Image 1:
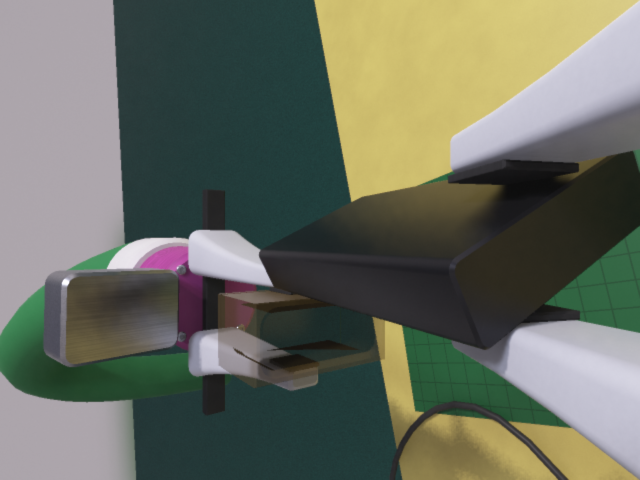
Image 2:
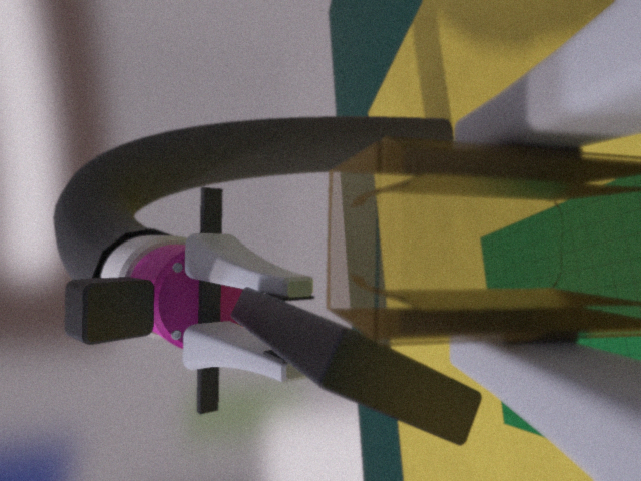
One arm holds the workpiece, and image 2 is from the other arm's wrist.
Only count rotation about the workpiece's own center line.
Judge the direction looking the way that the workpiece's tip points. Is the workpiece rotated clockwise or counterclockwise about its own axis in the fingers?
counterclockwise

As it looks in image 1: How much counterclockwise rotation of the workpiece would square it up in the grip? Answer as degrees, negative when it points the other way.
-26

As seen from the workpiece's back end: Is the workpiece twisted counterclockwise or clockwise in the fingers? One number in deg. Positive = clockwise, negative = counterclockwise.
-26

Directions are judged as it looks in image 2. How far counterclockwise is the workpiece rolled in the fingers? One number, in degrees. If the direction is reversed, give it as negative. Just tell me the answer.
-26
